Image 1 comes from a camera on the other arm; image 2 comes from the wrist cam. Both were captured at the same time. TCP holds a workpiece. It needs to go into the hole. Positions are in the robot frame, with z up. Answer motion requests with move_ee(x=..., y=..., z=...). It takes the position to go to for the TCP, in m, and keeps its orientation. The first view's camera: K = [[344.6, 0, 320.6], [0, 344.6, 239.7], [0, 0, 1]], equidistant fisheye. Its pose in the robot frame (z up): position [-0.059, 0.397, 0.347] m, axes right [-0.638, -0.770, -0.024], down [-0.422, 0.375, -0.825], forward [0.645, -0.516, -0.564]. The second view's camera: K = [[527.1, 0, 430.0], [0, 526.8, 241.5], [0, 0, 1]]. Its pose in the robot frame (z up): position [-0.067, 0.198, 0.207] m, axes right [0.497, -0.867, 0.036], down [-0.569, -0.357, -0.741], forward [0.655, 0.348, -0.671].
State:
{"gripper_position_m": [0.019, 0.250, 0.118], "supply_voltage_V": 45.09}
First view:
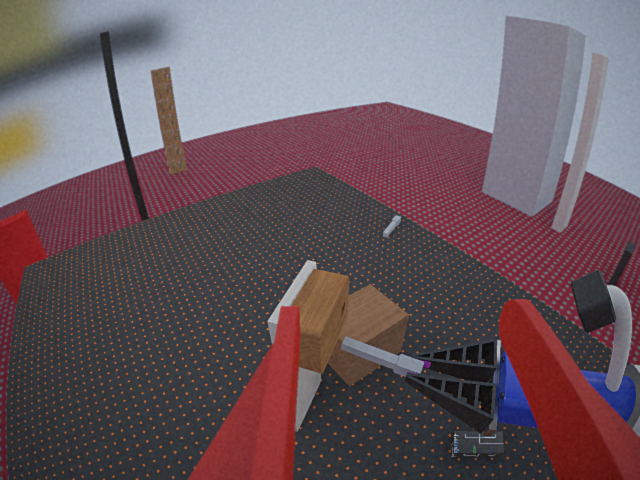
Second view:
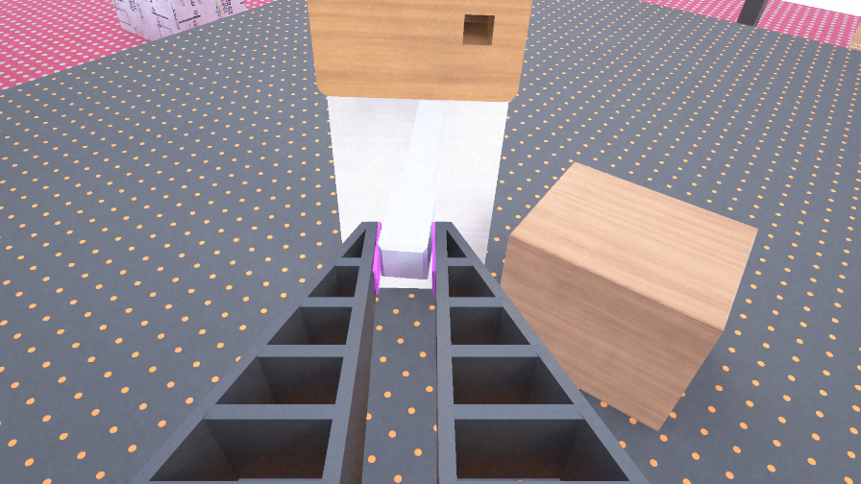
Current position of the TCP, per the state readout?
[0.019, 0.250, 0.118]

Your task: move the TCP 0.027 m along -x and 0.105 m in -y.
move_ee(x=-0.008, y=0.145, z=0.118)

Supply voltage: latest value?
45.09 V
